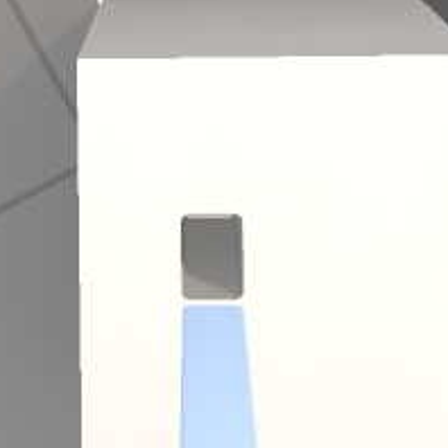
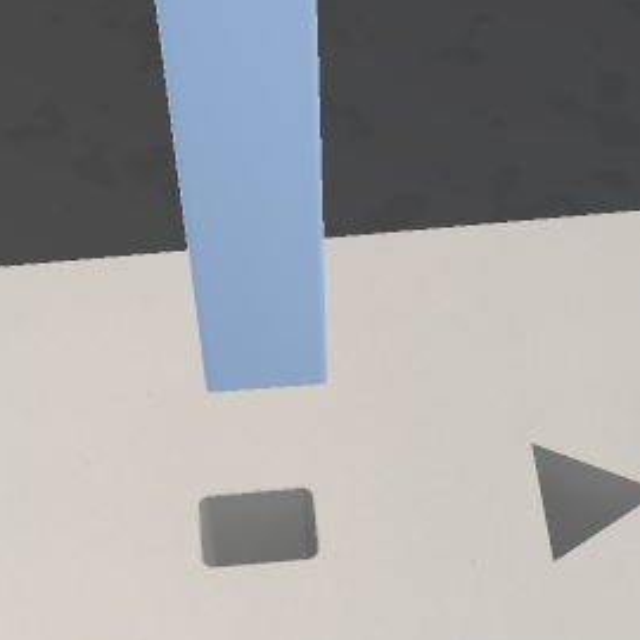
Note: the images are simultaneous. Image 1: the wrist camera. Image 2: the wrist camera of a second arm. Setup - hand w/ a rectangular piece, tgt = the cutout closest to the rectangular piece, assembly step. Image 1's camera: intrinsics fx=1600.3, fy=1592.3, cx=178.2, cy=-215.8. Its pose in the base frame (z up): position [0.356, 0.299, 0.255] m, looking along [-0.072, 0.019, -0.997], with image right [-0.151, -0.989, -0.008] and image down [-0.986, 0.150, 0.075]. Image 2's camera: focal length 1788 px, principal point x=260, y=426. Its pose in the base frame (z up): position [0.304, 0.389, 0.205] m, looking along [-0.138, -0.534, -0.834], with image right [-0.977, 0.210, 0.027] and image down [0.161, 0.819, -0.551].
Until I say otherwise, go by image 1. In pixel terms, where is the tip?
x=213, y=350
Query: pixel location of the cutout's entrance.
x=212, y=257
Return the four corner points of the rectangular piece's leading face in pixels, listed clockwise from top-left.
x=182, y=305, x=244, y=305, x=244, y=395, x=182, y=395
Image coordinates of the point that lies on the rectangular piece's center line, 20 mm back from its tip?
x=215, y=424
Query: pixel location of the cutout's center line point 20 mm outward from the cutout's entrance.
x=214, y=309
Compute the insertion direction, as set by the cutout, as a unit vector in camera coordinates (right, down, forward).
[0.01, 0.00, 1.00]
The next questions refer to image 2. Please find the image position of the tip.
x=264, y=354
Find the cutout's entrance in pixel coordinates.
x=258, y=526
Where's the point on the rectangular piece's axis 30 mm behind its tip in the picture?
x=243, y=93
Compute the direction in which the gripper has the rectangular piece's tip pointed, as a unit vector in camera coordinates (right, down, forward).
[0.05, 0.55, 0.84]
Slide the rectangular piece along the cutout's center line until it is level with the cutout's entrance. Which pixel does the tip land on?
x=277, y=526
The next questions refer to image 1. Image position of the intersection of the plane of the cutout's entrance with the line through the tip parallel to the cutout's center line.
x=210, y=271
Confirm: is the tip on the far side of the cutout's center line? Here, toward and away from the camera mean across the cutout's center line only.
yes
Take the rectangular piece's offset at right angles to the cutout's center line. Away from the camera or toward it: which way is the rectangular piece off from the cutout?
away
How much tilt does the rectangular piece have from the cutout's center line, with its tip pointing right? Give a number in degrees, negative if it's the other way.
0
